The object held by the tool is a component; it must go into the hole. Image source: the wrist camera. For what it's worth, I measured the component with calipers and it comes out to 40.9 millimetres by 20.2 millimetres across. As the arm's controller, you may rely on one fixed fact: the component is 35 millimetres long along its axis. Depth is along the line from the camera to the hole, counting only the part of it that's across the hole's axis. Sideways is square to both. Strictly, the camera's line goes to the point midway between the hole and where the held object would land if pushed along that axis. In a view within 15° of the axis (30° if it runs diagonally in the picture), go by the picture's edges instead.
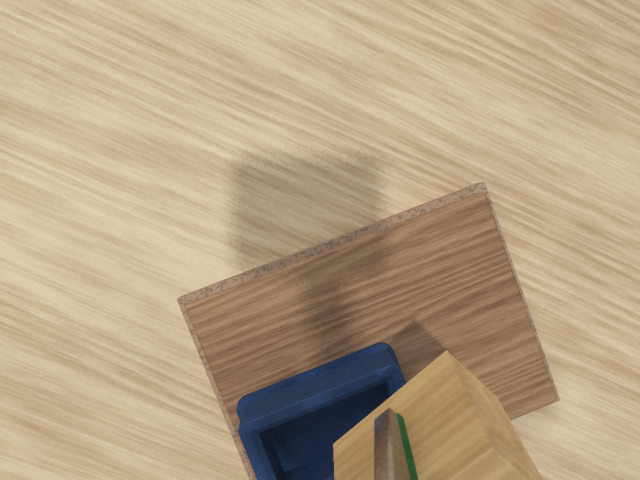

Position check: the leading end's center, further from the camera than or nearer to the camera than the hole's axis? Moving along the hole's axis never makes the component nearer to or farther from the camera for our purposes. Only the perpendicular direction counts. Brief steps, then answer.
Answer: Leading end at [413, 420], hole at [335, 441]
Gap along the axis ≈ 16.5 mm
Pushed straight in, it lands at [398, 397]
Its miss has a component of 16.1 px nearer to the camera
Scale that way ≈ 3.21 px/mm
Offset = 16.1 / 3.21 = 5.0 mm
=> nearer
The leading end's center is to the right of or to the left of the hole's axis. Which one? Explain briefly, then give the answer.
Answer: Leading end at [413, 420], hole at [335, 441]
Gap along the axis ≈ 16.5 mm
Pushed straight in, it lands at [398, 397]
Its miss has a component of 75.4 px to the right
Scale that way ≈ 3.32 px/mm
Offset = 75.4 / 3.32 = 22.7 mm
=> right
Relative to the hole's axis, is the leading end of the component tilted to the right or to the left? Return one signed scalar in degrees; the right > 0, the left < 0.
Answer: +10
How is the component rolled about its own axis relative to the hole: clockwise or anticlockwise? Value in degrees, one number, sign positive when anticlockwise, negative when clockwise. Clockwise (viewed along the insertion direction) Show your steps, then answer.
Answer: Across its leading end, its midline runs from [358, 463] to [472, 373]
Matched to the hole, that would run from [341, 441] to [487, 398]
So it's rolled about 26° anticlockwise
=> +26
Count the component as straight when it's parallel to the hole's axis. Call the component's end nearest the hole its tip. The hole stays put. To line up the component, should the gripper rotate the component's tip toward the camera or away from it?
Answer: Rotate the tip 13° away from the camera.
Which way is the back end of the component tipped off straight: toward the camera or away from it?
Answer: The back end is tipped away from the camera.
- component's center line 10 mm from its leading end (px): [420, 447]
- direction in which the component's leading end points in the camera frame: [0.00, -0.32, 0.95]
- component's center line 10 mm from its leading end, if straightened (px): [424, 436]
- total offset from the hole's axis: 23.3 mm
